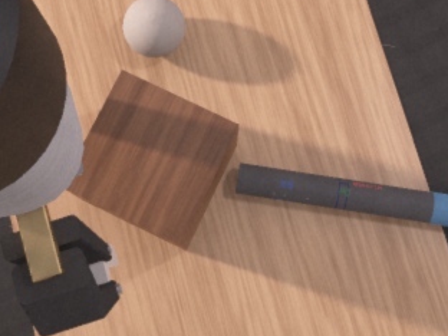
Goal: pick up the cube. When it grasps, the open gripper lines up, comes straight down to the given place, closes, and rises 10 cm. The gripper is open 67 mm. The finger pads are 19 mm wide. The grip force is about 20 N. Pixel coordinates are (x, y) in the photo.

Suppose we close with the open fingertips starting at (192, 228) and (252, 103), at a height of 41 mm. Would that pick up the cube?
No
